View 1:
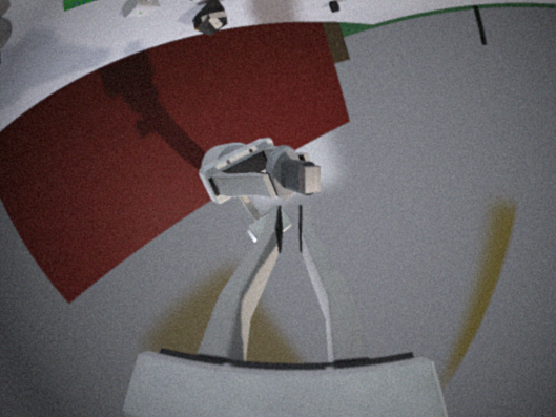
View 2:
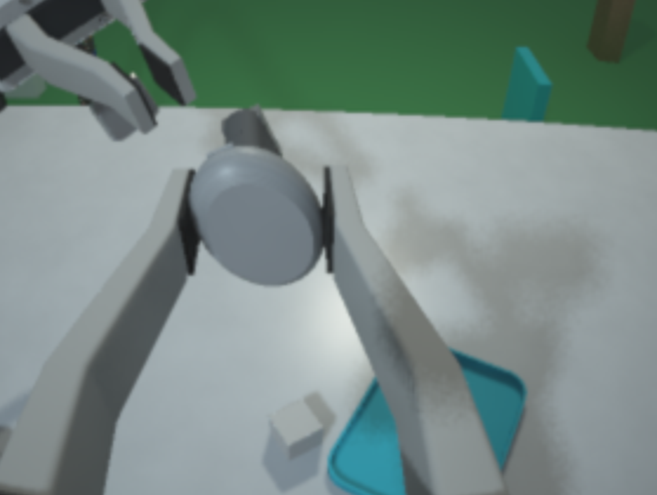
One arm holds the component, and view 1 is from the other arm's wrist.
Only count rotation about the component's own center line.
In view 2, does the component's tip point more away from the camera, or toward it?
Away
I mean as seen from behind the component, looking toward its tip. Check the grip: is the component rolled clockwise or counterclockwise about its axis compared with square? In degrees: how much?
Counterclockwise, 21°
